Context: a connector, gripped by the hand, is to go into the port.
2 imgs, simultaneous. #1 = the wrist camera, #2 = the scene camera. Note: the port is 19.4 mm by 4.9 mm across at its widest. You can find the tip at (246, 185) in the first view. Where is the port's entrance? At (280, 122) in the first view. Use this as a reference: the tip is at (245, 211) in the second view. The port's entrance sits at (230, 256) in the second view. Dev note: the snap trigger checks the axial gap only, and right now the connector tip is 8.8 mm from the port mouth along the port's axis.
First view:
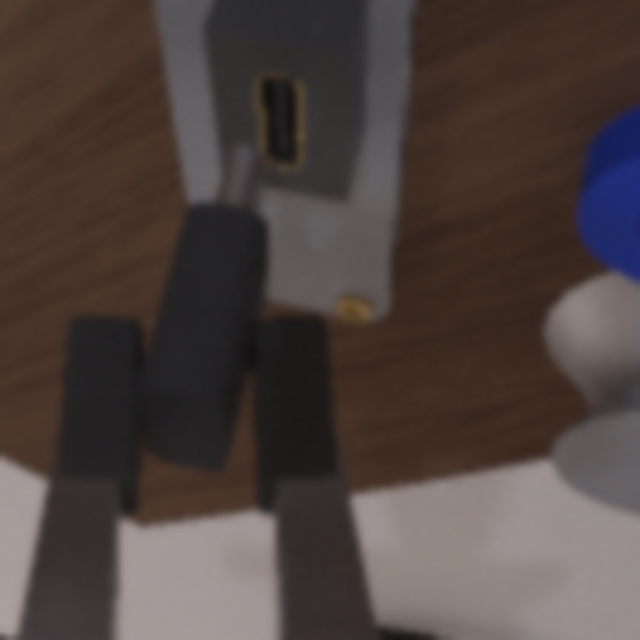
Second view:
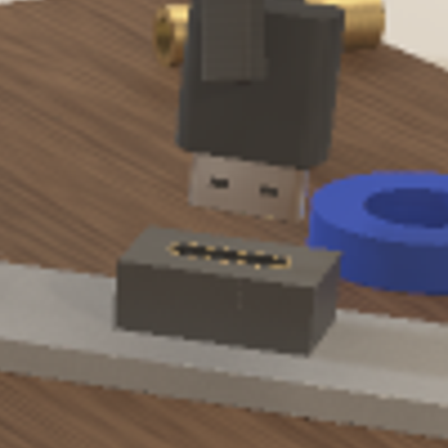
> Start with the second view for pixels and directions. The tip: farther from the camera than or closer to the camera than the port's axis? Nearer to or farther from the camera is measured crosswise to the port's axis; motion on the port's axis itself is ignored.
Closer
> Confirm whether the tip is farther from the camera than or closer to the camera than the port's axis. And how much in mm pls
Closer, 2.9 mm
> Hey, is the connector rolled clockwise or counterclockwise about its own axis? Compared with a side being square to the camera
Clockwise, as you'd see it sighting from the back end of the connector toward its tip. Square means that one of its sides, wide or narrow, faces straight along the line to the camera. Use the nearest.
Clockwise
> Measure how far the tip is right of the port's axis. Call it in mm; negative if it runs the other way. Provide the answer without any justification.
1.8
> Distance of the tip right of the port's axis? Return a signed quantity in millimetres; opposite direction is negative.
1.8
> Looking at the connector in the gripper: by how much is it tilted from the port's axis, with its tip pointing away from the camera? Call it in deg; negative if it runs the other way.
-2
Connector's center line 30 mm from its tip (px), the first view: (190, 403)
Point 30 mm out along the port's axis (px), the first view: (219, 328)
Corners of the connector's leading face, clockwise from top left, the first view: (228, 140), (264, 147), (262, 226), (229, 220)
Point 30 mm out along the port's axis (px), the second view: (245, 77)
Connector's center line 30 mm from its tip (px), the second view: (265, 27)
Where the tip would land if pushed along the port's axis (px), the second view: (240, 262)
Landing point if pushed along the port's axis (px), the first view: (263, 129)
